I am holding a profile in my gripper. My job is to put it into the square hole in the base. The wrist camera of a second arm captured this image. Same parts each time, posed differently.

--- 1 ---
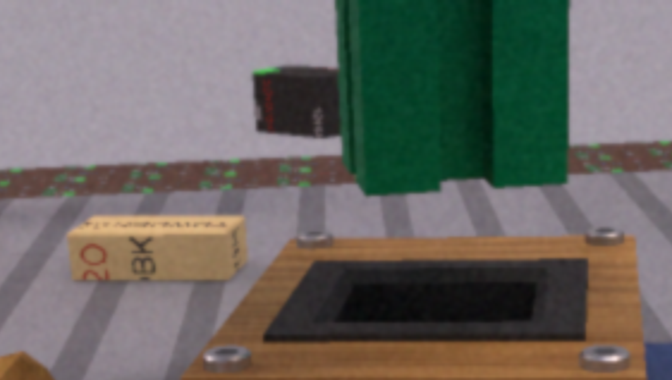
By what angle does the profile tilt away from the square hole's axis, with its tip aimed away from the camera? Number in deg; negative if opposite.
0
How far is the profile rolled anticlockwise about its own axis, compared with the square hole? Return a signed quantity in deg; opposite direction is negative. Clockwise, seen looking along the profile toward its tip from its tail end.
+15
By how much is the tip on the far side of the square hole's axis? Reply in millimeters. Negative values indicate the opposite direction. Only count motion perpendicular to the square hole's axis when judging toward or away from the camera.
+1.9
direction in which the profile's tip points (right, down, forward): [0.04, 0.92, 0.40]

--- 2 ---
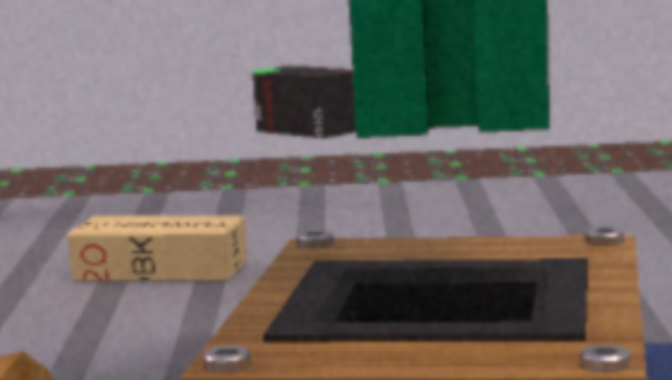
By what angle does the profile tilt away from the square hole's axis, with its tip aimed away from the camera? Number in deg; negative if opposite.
-2
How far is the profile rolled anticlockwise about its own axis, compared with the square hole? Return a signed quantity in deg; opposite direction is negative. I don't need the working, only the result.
+3
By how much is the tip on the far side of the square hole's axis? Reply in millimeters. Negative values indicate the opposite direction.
+20.5
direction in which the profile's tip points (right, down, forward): [0.05, 0.93, 0.37]

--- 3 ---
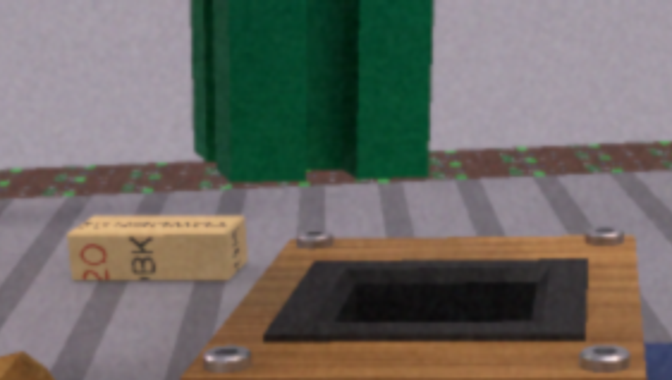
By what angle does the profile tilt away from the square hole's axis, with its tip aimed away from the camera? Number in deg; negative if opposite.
-1
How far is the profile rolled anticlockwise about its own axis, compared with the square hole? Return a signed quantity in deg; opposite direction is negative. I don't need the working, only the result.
+23
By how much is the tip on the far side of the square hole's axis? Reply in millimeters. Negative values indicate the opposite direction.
+4.2
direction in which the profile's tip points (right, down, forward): [-0.02, 0.92, 0.39]

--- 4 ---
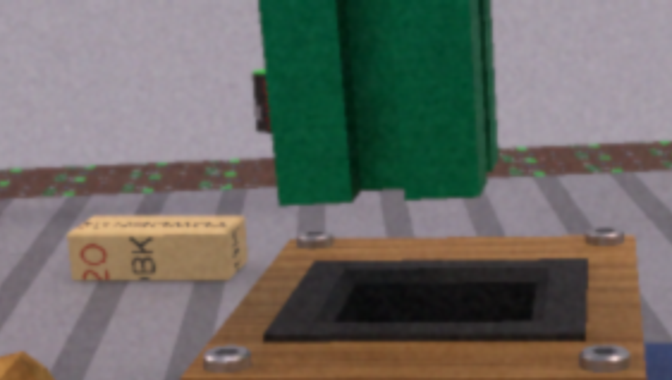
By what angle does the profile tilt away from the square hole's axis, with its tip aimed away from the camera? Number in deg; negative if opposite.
0
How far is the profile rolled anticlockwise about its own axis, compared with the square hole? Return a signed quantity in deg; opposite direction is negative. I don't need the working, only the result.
-2
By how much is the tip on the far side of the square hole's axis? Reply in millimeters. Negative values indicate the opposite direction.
+2.8
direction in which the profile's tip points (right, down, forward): [0.08, 0.91, 0.41]
